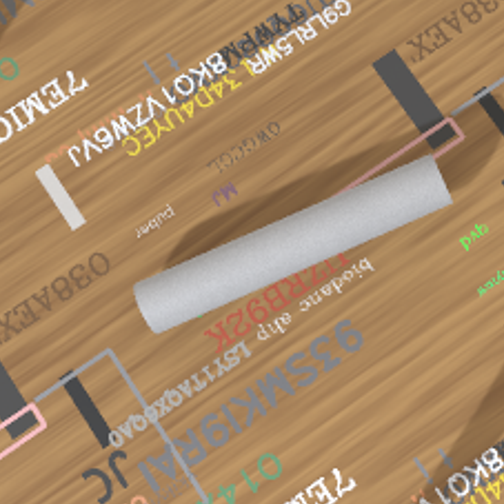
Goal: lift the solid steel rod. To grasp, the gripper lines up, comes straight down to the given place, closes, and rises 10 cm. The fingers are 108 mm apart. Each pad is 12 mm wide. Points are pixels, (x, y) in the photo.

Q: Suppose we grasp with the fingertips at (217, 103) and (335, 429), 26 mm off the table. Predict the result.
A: The fingers miss it, and close on air.
